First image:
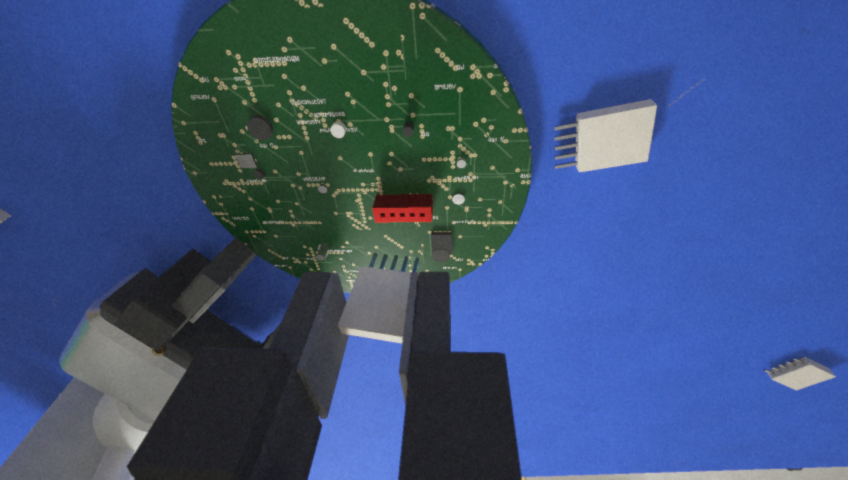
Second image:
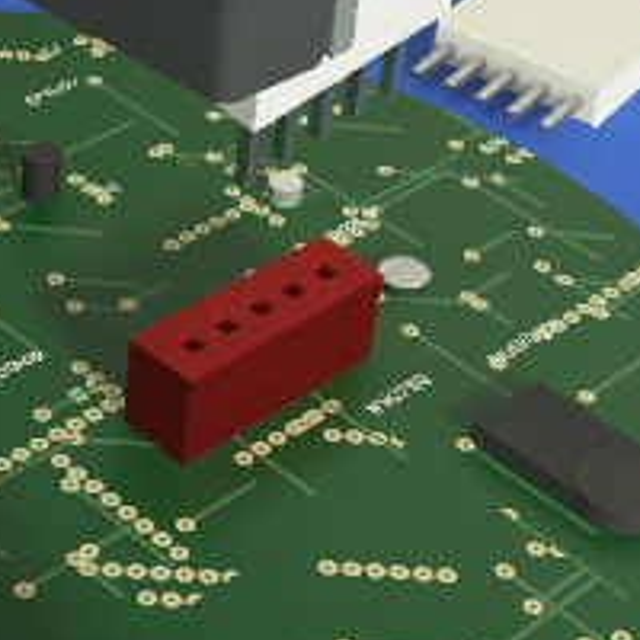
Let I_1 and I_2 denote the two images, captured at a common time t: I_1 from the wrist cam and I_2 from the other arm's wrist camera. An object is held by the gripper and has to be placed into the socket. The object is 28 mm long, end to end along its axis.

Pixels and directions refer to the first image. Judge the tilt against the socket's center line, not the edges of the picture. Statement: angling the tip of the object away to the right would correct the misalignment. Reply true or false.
false

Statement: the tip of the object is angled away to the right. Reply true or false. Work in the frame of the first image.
true

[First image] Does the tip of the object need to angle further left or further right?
Further left

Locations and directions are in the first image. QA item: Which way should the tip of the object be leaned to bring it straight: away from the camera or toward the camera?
The tip should be leaned 8° away from the camera.

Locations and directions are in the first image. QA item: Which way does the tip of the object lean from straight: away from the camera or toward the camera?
The tip leans 8° toward the camera.

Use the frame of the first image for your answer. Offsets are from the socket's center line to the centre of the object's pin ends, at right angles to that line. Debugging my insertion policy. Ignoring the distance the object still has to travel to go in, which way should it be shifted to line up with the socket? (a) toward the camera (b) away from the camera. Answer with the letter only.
a

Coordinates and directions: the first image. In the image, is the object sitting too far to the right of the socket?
Yes

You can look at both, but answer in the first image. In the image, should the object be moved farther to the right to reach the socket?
No
